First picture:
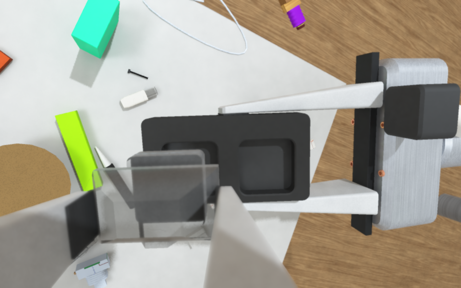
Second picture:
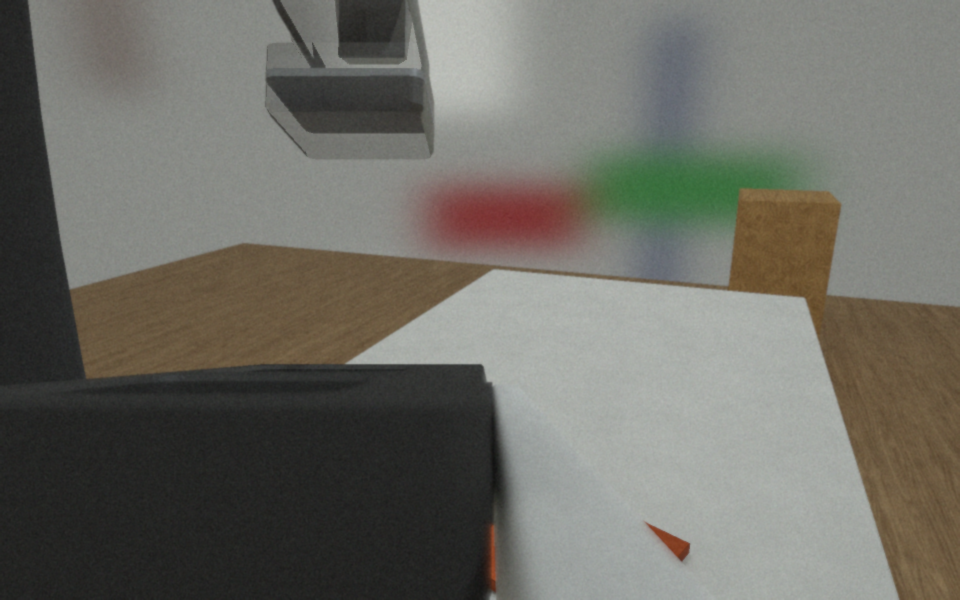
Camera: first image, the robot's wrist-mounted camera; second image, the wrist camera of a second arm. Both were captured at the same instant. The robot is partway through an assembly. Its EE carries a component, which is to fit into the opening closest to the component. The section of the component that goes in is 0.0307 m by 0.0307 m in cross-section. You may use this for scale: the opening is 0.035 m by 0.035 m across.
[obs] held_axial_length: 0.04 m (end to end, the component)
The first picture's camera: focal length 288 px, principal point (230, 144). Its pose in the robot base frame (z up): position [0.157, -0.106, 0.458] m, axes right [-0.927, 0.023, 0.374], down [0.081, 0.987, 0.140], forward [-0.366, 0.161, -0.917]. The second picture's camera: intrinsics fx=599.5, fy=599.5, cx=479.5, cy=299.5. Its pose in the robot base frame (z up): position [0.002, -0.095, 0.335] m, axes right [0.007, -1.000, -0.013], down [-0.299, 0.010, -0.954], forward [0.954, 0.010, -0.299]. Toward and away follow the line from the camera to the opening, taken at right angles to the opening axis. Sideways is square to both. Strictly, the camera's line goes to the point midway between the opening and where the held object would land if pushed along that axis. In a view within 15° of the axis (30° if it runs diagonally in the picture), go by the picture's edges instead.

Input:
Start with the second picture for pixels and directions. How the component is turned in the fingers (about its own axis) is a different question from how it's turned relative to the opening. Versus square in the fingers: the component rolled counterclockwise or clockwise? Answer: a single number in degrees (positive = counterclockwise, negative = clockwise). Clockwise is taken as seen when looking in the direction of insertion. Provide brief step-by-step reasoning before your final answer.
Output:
Across its leading end, its midline runs from (290, 138) to (426, 138)
Square in the fingers, that would run from (290, 138) to (426, 138)
So it's rolled about 0°
=> 0
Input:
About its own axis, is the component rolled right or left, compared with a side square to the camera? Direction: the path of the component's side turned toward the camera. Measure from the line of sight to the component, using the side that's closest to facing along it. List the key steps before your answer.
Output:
Across its leading end, its midline runs from (290, 138) to (426, 138)
Square to the camera, that would run from (287, 133) to (425, 142)
So it's rolled about 12° left
=> Left
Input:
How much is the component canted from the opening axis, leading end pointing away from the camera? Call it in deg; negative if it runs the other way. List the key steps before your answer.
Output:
If it were straight, the component would be seen about 109° from end-on
It's seen about 109° from end-on
Its back end leans 109 - 109 = 0°
=> 0
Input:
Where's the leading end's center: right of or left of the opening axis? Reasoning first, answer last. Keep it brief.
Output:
Leading end at (358, 138), opening at (323, 367)
Gap along the axis ≈ 49.0 mm
Pushed straight in, it lands at (354, 367)
Its miss has a component of 31.2 px right
Scale that way ≈ 4.95 px/mm
Offset = 31.2 / 4.95 = 6.3 mm
=> Right
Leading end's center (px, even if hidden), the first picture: (172, 182)
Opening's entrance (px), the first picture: (190, 170)
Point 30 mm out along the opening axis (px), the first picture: (182, 184)
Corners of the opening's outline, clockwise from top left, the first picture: (160, 143), (216, 141), (219, 196), (164, 197)
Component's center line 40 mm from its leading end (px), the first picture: (147, 218)
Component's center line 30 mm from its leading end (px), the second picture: (360, 4)
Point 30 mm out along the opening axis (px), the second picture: (326, 224)
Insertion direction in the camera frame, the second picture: [0.00, 1.00, -0.08]
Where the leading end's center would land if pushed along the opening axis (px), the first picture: (187, 160)
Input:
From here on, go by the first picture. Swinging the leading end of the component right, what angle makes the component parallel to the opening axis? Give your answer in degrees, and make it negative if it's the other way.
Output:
0
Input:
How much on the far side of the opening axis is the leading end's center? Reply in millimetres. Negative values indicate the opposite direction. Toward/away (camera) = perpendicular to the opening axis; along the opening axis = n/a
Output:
-4.5
